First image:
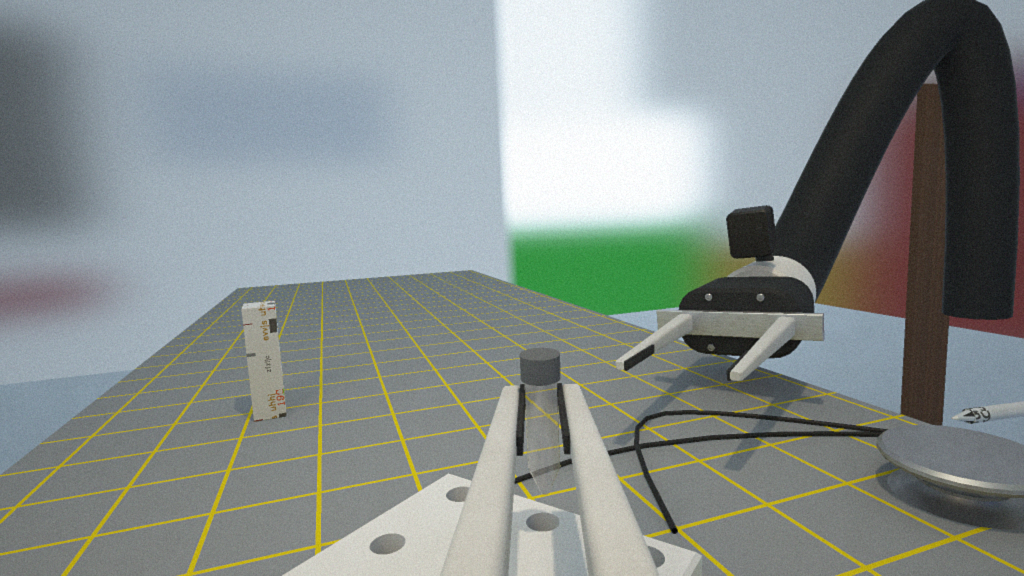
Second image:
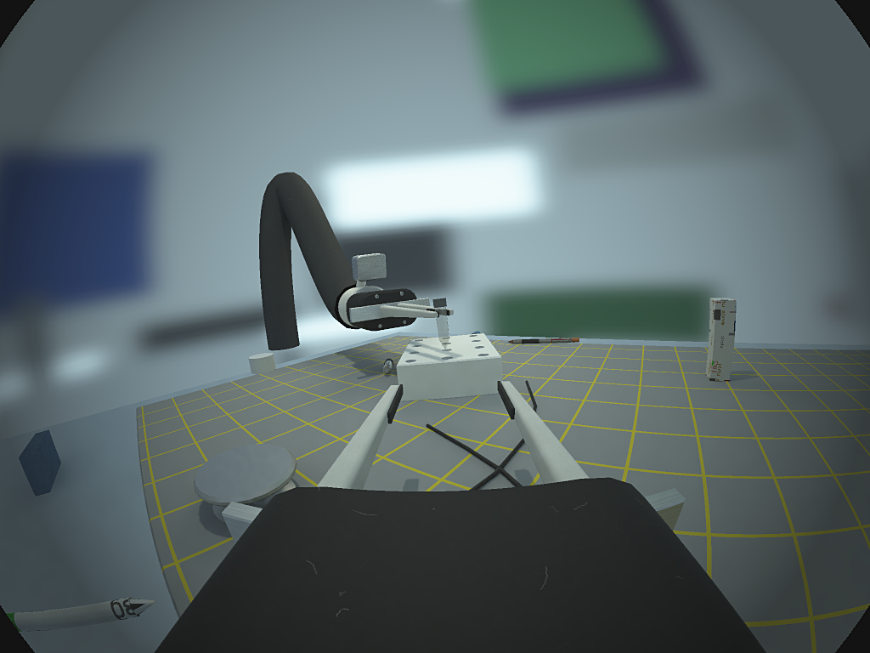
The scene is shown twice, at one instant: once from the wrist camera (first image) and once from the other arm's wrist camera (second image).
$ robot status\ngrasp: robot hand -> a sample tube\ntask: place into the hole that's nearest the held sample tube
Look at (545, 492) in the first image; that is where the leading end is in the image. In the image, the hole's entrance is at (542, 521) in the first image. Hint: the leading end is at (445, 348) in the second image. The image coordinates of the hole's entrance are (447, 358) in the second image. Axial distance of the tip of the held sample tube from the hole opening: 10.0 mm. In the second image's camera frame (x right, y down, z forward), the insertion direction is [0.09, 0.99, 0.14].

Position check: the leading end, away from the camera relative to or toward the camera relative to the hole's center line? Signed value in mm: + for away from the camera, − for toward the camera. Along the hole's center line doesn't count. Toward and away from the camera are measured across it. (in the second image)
-0.5

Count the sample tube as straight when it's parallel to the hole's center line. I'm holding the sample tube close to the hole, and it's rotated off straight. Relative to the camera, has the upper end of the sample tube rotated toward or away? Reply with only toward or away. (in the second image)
away
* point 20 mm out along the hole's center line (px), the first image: (540, 463)
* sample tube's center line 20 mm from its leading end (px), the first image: (542, 435)
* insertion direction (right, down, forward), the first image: [0.04, 0.99, 0.13]
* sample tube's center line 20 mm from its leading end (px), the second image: (442, 327)
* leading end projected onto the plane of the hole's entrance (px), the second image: (446, 358)
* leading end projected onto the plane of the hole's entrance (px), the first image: (546, 521)

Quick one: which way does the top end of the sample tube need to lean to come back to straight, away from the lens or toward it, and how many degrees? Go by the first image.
Away from the lens, 4°
